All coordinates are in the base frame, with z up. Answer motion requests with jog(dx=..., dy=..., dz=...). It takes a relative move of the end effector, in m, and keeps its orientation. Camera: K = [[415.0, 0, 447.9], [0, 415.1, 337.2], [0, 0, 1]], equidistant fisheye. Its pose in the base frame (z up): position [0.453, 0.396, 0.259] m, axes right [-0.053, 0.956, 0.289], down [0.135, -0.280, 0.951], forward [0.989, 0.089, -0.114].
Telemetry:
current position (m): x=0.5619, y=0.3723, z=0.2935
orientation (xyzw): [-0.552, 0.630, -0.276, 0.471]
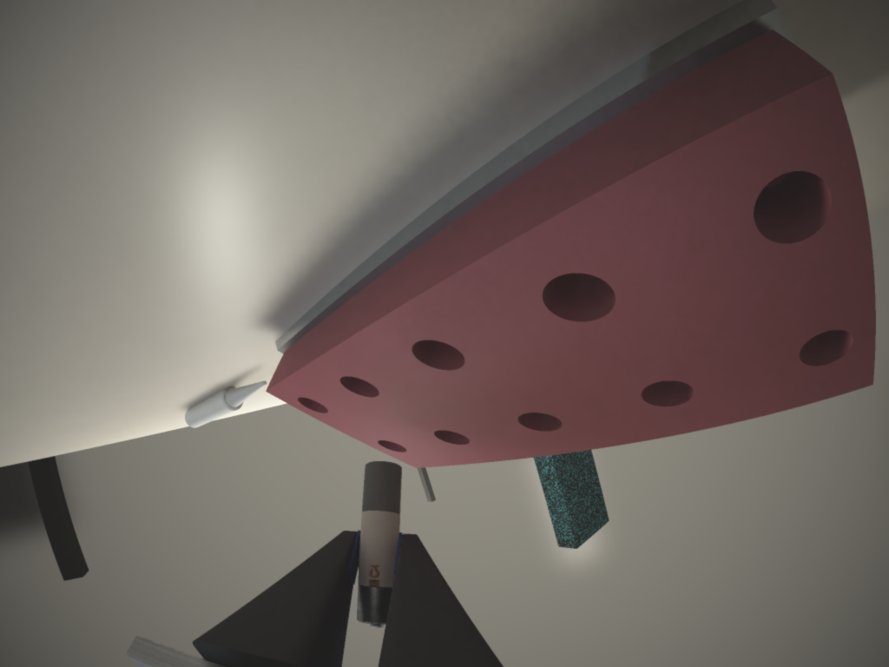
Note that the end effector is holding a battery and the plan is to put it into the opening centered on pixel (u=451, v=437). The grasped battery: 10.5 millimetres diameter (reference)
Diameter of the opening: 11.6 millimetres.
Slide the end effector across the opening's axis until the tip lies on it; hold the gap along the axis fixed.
jog(dx=0.0070, dy=0.0127, dz=0.0121)
